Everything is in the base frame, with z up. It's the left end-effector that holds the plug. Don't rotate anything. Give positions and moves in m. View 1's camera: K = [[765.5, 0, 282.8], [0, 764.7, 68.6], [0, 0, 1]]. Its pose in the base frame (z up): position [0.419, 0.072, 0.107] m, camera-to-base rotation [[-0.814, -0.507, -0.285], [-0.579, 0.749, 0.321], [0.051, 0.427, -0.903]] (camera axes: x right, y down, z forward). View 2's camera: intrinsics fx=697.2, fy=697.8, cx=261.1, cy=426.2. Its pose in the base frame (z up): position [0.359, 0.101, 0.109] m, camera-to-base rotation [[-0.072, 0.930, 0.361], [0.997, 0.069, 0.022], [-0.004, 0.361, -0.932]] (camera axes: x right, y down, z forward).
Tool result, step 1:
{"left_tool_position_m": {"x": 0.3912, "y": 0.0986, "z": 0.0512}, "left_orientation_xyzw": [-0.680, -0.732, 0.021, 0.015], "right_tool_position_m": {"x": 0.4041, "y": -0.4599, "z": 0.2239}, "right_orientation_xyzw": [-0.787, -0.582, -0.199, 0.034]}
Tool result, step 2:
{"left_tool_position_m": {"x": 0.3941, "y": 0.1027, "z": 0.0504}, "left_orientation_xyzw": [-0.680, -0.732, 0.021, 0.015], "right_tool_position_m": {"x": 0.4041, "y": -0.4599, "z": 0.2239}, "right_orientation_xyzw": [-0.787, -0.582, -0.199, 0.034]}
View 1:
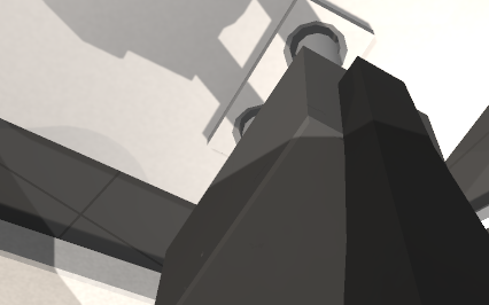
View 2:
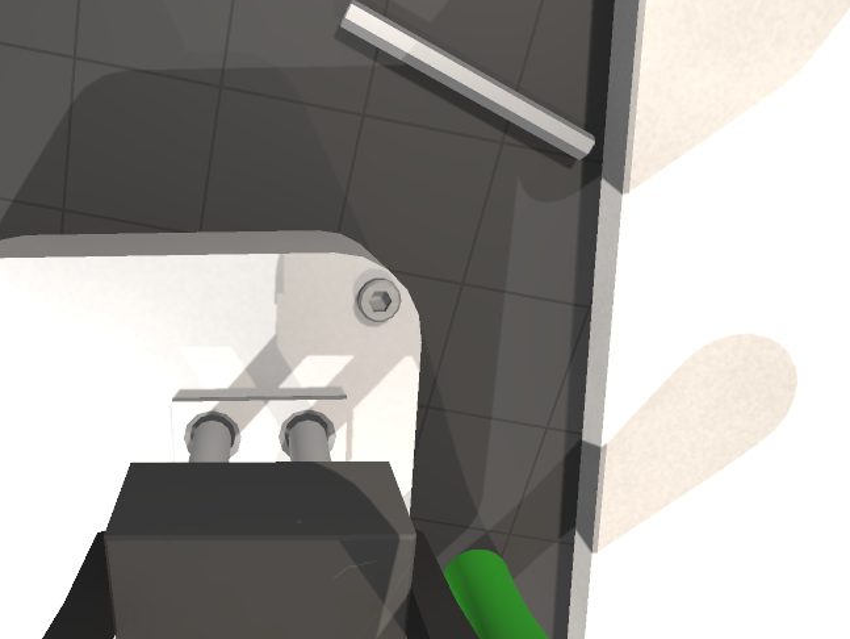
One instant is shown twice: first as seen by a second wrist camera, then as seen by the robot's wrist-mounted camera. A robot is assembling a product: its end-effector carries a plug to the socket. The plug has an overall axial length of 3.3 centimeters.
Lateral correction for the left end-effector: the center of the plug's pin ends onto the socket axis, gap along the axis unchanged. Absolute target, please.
{"x": 0.3942, "y": 0.1027, "z": 0.0504}

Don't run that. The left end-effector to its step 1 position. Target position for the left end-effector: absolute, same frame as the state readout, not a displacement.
{"x": 0.3912, "y": 0.0986, "z": 0.0512}
